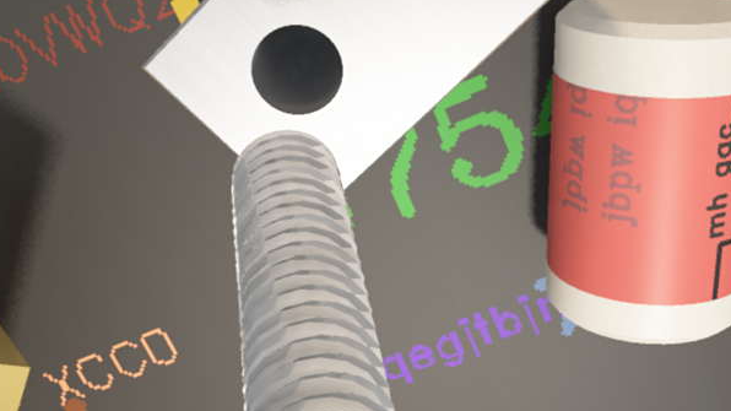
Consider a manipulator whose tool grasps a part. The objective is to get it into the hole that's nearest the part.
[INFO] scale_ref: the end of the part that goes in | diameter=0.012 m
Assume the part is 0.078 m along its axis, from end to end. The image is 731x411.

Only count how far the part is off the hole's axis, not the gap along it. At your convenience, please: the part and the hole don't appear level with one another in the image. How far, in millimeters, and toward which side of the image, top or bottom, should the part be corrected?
Toward the top, 3.1 mm
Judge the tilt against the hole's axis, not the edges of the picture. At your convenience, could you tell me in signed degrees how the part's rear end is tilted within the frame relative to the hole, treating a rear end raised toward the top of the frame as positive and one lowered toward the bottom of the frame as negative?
-11°
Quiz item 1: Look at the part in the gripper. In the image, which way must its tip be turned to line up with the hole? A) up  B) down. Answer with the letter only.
B
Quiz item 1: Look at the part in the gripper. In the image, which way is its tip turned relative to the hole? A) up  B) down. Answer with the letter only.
A
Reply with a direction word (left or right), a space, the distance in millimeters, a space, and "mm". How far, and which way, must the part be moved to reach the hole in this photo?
left 1.3 mm
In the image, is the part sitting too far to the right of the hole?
Yes
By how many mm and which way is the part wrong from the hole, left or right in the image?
1.3 mm right
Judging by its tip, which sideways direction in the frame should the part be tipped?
Right
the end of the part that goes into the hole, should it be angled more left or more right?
right
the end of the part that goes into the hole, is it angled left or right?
left
